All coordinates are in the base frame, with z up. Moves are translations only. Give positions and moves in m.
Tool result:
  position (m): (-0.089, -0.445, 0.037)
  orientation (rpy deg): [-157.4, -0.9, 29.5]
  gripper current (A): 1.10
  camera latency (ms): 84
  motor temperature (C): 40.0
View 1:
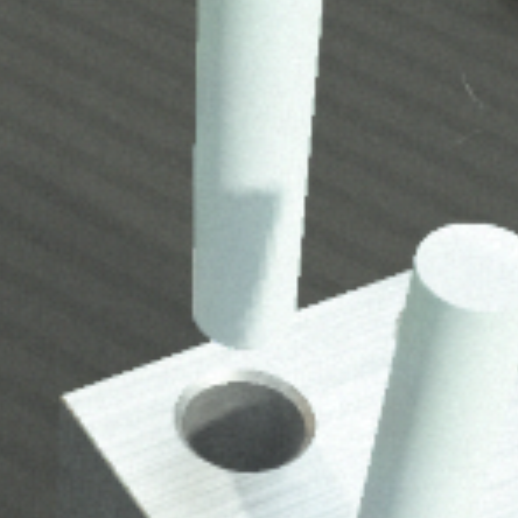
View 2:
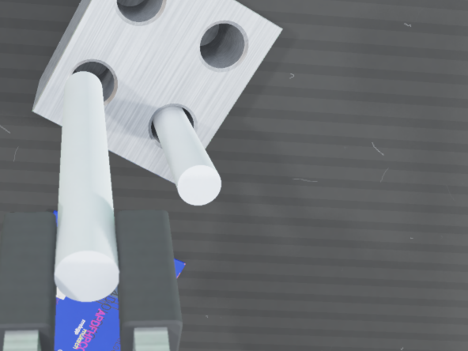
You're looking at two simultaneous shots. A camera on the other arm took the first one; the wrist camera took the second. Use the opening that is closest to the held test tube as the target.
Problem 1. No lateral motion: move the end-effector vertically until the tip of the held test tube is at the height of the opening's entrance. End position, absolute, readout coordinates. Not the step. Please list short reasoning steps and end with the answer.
Now at (-0.089, -0.445, 0.037)
Move by (0.000, 0.000, -0.015)
x: -0.089 + 0.000 = -0.089
y: -0.445 + 0.000 = -0.445
z: 0.037 - 0.015 = 0.022
Answer: (-0.089, -0.445, 0.022)
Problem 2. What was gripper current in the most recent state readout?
1.10 A
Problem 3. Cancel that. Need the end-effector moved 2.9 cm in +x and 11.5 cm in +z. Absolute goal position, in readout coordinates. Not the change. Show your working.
Now at (-0.089, -0.445, 0.037)
Move by (0.029, 0.000, 0.115)
x: -0.089 + 0.029 = -0.060
y: -0.445 + 0.000 = -0.445
z: 0.037 + 0.115 = 0.152
Answer: (-0.060, -0.445, 0.152)
